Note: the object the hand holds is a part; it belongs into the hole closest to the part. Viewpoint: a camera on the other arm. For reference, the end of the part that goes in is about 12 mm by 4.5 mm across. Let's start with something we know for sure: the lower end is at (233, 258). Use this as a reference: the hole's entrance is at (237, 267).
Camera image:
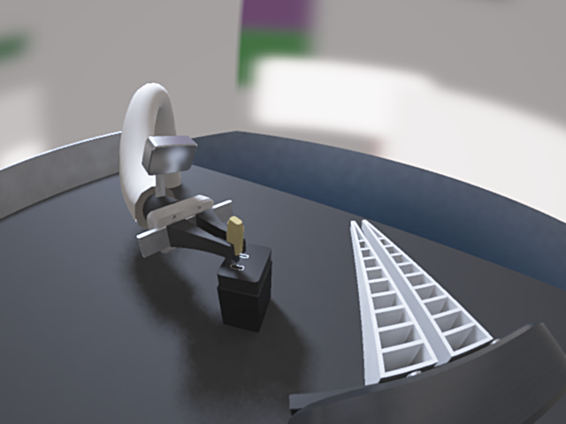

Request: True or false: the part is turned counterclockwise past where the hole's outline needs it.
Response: False
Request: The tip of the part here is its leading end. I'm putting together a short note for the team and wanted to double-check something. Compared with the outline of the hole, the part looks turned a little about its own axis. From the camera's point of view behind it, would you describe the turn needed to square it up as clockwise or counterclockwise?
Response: Counterclockwise
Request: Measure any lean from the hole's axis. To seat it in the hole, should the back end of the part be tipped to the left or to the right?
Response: left
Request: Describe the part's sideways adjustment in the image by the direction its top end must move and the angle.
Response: Left, 4.8°
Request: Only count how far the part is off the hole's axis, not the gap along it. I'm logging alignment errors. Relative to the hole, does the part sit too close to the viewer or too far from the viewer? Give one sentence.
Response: It sits too close to the viewer.
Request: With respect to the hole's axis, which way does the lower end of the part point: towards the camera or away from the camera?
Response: away
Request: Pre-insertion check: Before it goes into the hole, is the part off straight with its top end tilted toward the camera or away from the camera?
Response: Its top end is tilted 10.3° toward the camera.
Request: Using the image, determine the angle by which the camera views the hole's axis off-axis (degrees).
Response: 49.9°
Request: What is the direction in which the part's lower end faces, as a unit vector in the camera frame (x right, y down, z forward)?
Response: [-0.17, 0.80, 0.58]
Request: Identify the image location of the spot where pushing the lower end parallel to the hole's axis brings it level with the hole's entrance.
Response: (234, 269)
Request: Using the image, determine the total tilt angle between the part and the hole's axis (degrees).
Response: 11.3°
